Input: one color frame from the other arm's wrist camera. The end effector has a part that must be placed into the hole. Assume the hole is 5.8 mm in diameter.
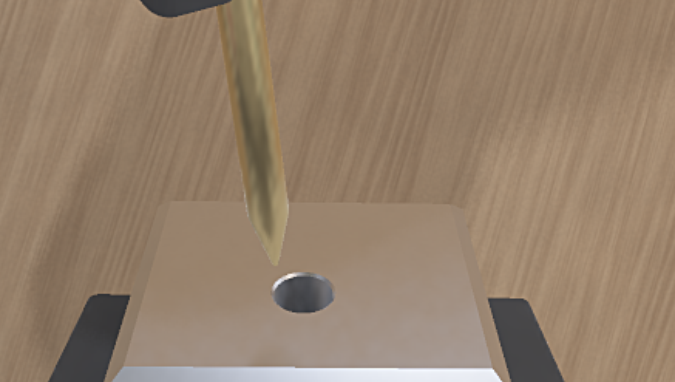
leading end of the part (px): (275, 263)
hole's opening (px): (303, 292)
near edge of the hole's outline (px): (303, 311)
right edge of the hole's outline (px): (332, 291)
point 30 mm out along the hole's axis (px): (306, 3)
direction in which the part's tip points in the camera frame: [0.09, 0.92, 0.39]
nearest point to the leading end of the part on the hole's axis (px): (303, 243)
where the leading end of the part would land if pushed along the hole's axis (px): (275, 313)
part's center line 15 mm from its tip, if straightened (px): (274, 118)
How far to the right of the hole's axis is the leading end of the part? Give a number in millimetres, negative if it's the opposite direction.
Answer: -2.7
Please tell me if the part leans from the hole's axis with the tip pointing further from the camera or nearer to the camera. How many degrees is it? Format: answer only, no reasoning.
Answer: 0°
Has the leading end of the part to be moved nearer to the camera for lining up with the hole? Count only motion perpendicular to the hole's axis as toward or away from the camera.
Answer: no
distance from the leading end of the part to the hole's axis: 4.1 mm
